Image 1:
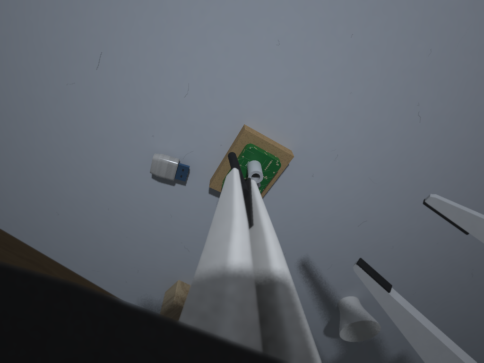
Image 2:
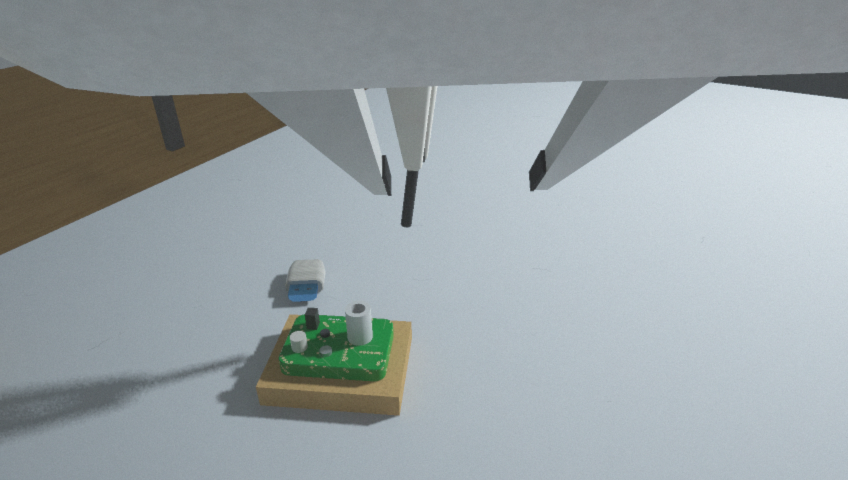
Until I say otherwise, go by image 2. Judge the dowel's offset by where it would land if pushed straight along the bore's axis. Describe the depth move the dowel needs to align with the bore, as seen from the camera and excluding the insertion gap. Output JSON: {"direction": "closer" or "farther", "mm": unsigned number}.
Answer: {"direction": "closer", "mm": 25}
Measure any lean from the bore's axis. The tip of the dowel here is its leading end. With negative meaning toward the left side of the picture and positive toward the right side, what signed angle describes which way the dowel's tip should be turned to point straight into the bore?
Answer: +7°
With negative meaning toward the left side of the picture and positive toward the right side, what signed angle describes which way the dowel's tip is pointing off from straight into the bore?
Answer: -7°
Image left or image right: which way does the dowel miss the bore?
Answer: Image right
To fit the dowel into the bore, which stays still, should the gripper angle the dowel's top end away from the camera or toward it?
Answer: Angle the top end 5 degrees away from the camera.
